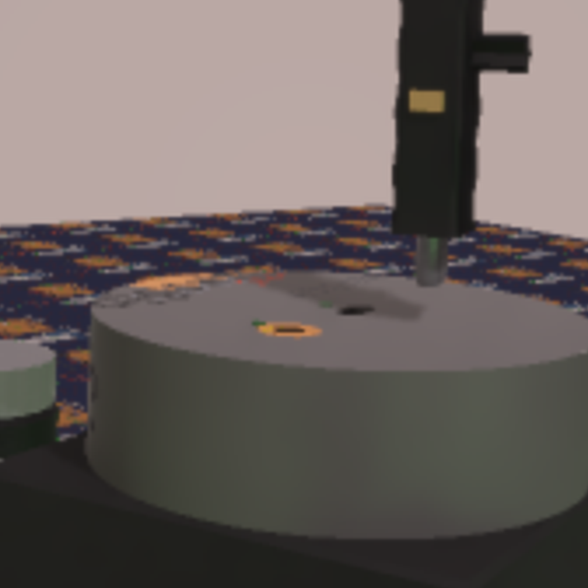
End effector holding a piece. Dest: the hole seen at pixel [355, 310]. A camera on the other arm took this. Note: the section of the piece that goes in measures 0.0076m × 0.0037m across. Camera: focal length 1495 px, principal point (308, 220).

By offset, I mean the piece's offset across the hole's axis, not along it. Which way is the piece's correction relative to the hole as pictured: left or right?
Left

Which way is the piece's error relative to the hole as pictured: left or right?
Right

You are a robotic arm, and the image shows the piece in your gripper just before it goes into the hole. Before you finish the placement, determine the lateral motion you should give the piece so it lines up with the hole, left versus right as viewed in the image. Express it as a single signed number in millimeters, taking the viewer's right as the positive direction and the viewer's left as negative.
-10.8 mm
